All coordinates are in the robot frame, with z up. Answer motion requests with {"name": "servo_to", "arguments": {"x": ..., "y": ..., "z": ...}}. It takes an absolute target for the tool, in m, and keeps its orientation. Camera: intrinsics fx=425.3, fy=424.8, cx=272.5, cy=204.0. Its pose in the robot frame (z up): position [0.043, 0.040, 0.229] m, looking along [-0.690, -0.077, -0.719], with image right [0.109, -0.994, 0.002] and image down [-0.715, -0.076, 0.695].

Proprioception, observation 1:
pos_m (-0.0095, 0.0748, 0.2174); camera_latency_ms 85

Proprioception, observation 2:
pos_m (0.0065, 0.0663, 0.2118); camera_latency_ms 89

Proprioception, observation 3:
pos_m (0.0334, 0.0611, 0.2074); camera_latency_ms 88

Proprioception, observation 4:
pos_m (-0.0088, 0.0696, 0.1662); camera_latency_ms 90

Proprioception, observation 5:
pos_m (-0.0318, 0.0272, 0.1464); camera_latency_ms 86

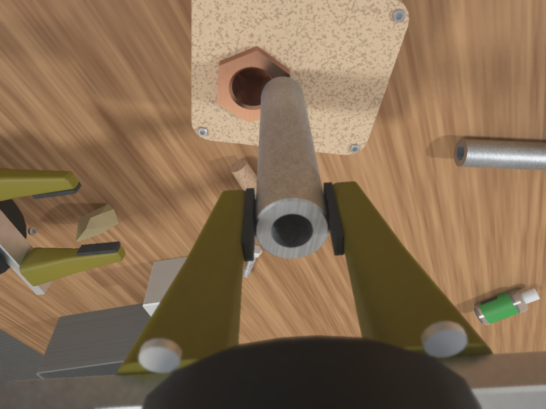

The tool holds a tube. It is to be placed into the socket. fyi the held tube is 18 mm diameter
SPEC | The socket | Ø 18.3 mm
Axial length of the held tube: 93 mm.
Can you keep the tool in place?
{"name": "servo_to", "arguments": {"x": -0.0318, "y": 0.0272, "z": 0.1464}}
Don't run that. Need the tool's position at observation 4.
(-0.0088, 0.0696, 0.1662)
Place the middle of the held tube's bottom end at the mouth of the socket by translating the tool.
{"name": "servo_to", "arguments": {"x": -0.0342, "y": 0.0400, "z": 0.1371}}
